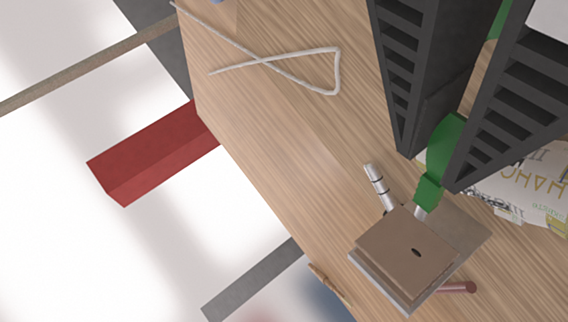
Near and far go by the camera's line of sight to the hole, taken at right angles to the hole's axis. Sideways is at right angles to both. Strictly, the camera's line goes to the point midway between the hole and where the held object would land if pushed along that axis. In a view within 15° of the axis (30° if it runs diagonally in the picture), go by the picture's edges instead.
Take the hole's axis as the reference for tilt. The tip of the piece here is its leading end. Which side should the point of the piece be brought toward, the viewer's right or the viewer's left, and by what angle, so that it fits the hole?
The viewer's right, 2°
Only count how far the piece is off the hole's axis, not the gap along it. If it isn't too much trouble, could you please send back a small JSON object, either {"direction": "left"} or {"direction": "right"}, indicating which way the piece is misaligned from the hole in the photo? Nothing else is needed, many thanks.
{"direction": "left"}
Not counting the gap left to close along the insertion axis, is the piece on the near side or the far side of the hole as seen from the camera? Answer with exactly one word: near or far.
near
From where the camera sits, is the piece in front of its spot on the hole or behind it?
in front
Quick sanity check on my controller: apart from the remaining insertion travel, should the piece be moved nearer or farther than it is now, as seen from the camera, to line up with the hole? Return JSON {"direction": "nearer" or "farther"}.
{"direction": "farther"}
